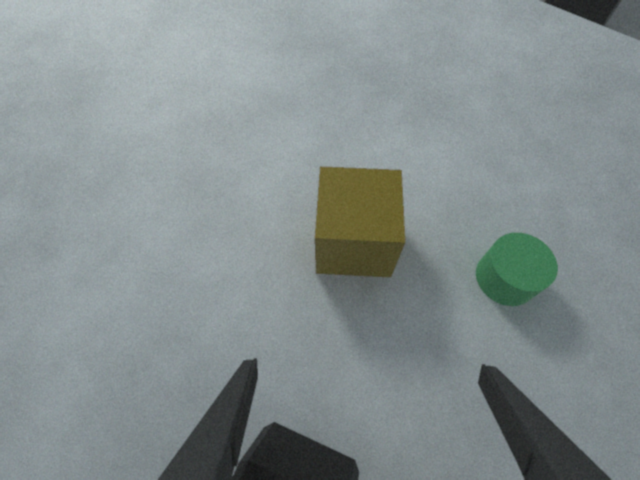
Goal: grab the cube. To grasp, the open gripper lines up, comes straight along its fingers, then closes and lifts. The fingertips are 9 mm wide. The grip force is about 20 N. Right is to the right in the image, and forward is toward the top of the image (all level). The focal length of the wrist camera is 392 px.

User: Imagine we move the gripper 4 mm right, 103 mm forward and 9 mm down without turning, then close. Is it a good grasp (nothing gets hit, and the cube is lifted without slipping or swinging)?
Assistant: No.
